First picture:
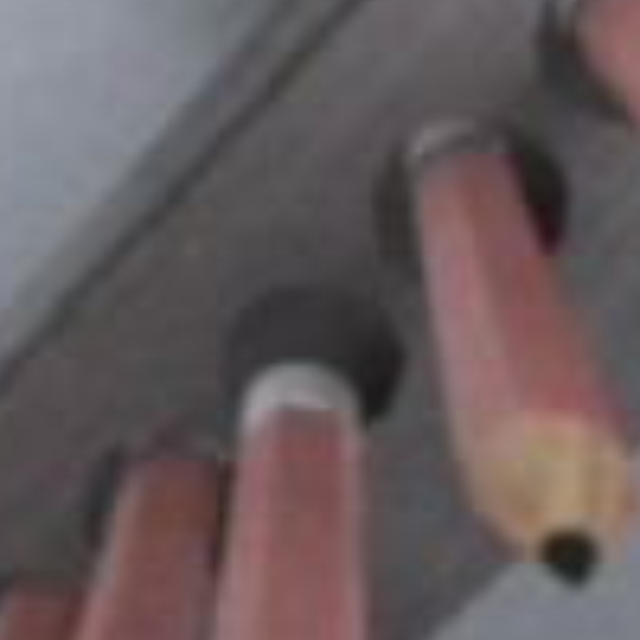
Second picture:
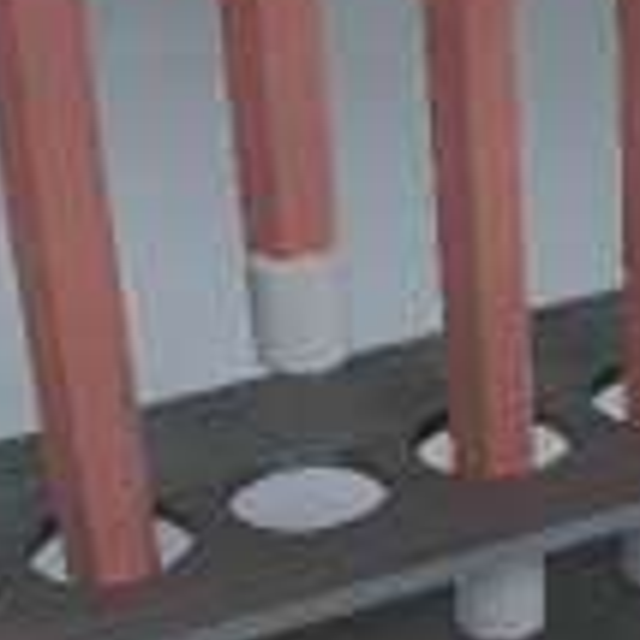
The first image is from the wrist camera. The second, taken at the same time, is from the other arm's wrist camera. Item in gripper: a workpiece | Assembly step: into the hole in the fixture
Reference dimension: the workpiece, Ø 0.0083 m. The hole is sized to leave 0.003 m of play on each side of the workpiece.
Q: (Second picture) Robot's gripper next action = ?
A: It's lined up and straight, so slide it straight in.
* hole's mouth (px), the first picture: [311, 364]
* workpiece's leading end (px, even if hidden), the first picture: [301, 410]
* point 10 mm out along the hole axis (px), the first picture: [310, 395]
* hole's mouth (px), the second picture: [306, 487]
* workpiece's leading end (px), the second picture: [304, 360]
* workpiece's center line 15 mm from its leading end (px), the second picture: [288, 196]
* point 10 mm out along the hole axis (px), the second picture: [296, 385]
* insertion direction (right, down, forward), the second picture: [0.06, 0.91, 0.41]
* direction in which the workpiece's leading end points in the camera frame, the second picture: [0.06, 0.91, 0.41]
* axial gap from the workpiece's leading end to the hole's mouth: 12.1 mm
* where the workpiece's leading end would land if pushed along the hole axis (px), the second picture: [316, 484]
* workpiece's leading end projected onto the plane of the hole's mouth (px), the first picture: [303, 372]
